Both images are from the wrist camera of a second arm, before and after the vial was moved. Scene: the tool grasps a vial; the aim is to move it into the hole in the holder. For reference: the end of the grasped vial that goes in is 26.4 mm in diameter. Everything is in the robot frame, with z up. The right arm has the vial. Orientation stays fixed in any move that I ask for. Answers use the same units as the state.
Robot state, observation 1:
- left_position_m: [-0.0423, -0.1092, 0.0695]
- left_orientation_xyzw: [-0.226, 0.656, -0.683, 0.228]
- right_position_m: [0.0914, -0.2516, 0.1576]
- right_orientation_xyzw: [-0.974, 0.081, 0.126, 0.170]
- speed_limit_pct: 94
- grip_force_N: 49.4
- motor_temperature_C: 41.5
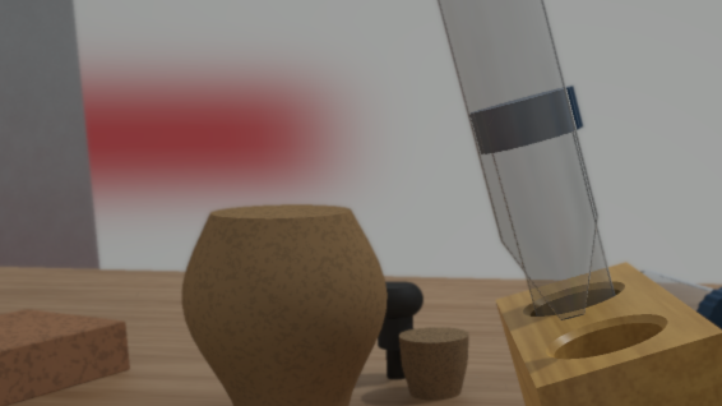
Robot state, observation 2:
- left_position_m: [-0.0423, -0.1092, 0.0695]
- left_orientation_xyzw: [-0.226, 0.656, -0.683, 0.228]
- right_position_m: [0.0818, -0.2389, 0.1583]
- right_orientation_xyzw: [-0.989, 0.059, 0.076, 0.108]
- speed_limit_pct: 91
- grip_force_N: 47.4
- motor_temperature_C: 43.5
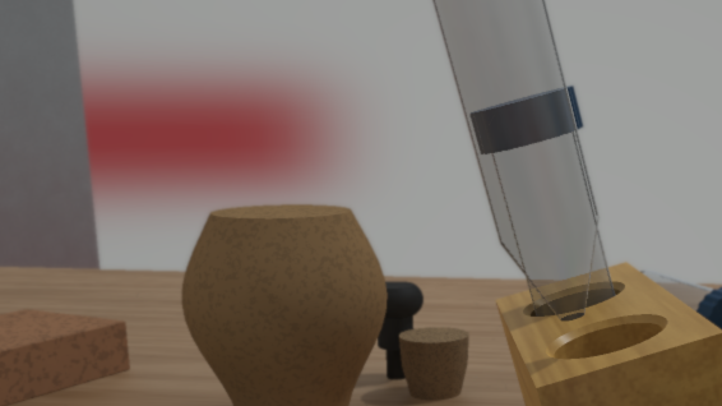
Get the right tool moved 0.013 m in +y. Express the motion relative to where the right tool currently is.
[0.0000, 0.0130, 0.0000]
